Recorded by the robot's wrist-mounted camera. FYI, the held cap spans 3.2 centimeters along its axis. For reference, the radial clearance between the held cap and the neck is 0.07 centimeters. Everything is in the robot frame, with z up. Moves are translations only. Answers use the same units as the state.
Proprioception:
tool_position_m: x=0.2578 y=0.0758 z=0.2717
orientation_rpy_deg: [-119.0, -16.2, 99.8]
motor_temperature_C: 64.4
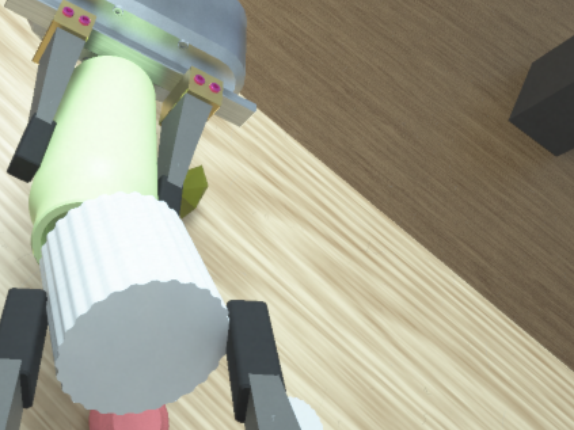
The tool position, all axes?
x=0.2578 y=0.0758 z=0.2717

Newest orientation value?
[-119.0, -16.2, 99.8]
